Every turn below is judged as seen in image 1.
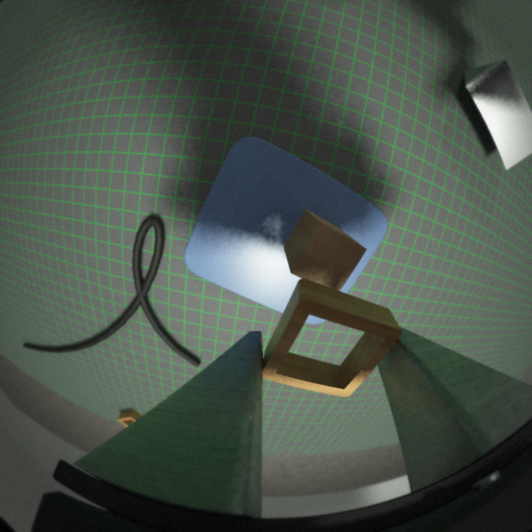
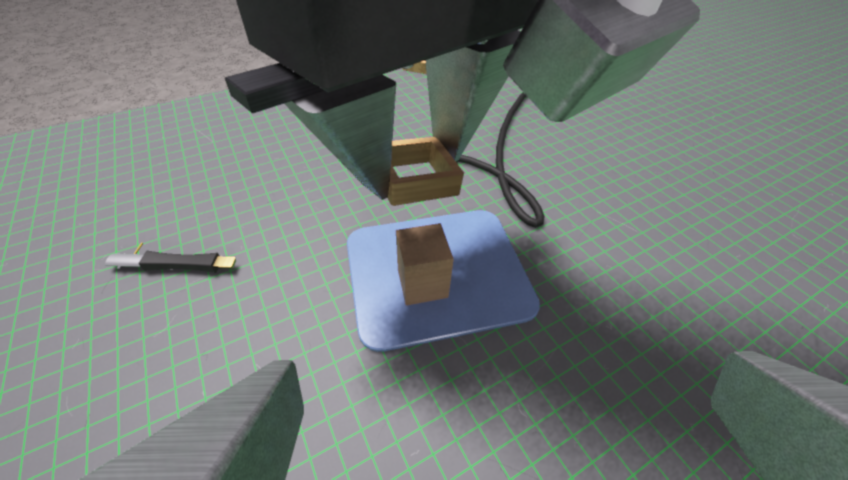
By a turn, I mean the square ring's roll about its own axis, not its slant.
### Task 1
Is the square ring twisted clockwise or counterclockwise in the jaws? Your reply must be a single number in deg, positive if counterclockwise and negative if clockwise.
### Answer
-21
